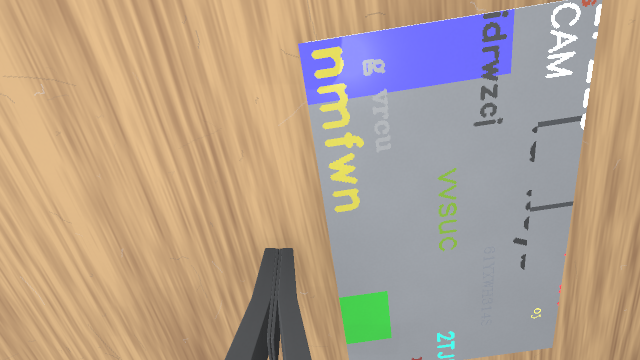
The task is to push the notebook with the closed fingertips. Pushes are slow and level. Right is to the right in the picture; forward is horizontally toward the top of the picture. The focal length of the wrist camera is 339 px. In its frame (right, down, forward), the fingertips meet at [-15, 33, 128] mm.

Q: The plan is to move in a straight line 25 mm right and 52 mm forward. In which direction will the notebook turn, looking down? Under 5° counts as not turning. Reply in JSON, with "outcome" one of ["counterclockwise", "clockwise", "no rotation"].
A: {"outcome": "clockwise"}

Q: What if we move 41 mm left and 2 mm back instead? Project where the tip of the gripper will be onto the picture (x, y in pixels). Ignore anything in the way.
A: [170, 274]

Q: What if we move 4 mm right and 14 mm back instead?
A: [292, 297]

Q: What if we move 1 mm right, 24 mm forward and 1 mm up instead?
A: [278, 211]

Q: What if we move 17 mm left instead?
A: [234, 268]

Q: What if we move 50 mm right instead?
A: [411, 265]
